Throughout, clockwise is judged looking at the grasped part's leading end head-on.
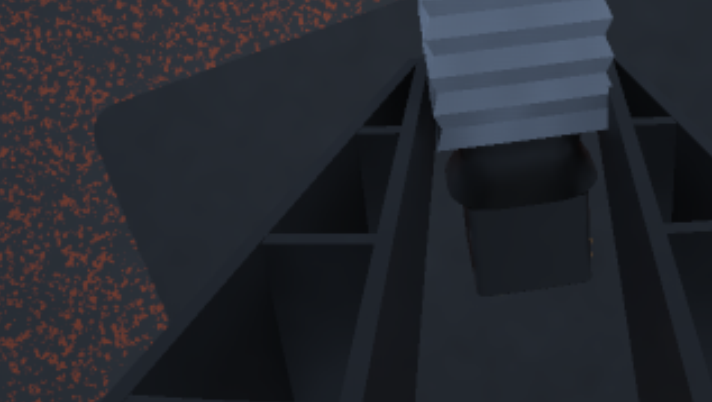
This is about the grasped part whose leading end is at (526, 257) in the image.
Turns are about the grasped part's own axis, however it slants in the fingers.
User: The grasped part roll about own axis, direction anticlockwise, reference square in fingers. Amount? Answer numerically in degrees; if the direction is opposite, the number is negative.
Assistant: -7
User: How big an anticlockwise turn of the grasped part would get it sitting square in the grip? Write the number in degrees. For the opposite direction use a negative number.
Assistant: 7
